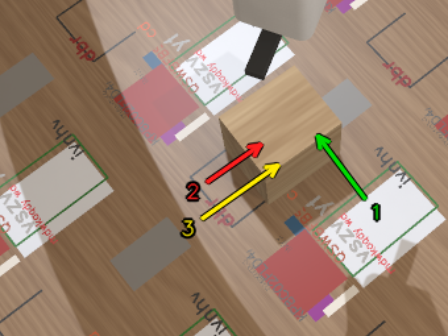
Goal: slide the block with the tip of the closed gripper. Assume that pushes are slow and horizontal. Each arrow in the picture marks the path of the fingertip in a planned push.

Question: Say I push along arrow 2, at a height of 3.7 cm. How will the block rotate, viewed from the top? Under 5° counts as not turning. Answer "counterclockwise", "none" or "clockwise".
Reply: none
